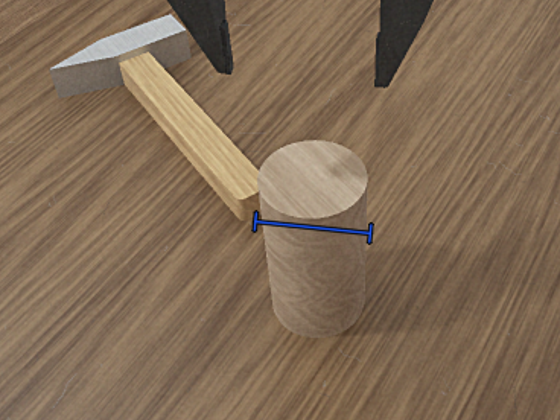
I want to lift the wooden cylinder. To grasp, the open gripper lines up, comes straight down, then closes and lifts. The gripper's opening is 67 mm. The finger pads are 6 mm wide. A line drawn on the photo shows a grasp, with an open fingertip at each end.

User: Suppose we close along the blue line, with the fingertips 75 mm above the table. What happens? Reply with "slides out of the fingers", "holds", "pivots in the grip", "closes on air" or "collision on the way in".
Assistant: holds
